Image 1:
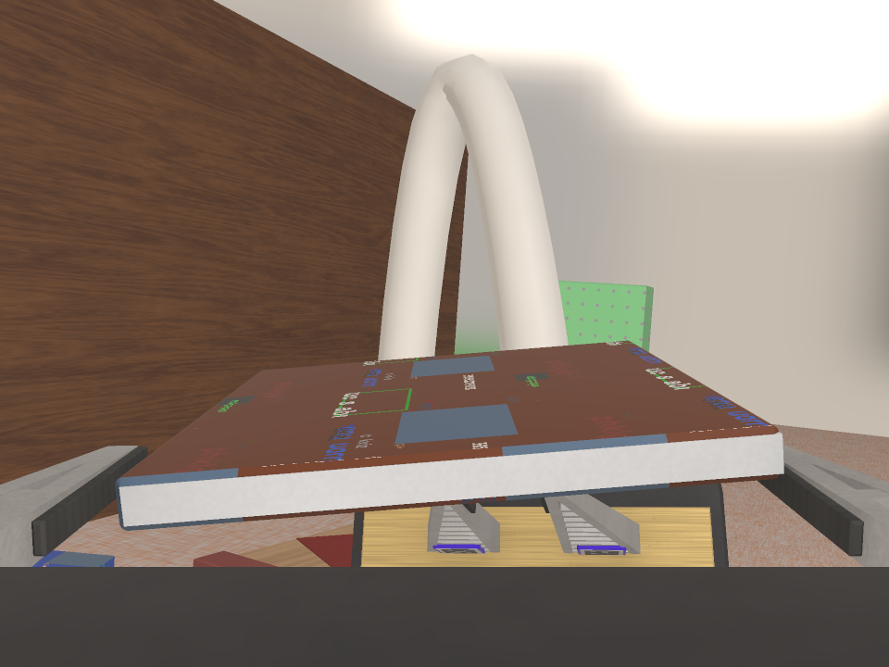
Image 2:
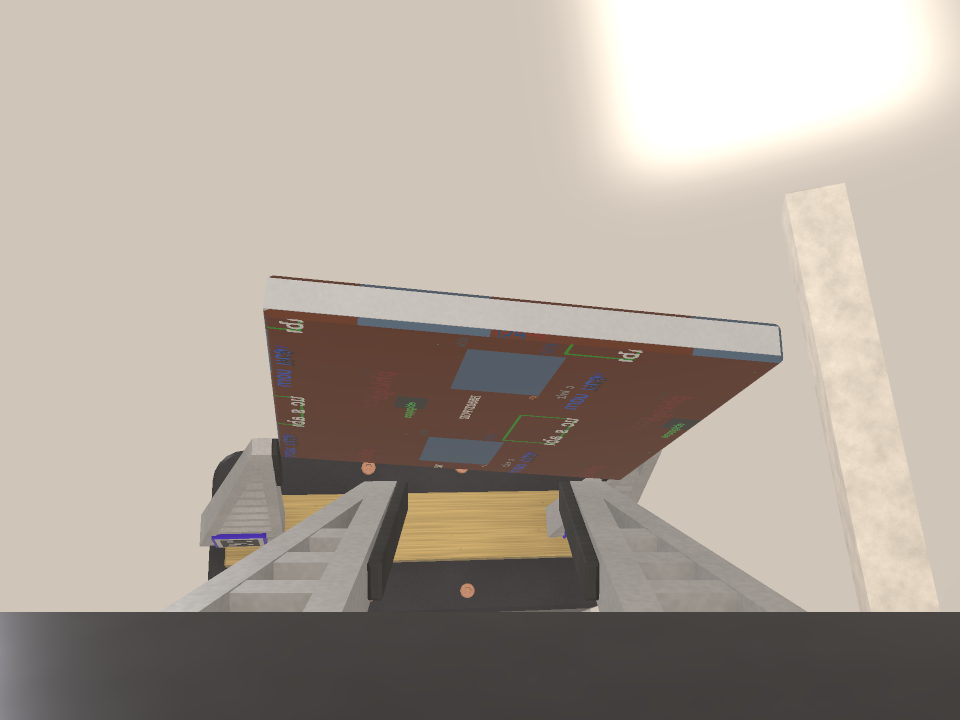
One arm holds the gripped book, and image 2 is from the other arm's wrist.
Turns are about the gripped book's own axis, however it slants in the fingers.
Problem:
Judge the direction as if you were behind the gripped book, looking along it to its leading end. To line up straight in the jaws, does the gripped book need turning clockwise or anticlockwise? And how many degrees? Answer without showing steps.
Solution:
clockwise, 5°
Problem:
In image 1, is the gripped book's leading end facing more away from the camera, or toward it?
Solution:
away
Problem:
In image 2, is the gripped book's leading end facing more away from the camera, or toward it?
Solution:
toward
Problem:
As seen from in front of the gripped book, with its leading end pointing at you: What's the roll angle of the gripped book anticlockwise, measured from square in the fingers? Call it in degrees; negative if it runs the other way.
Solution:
-5
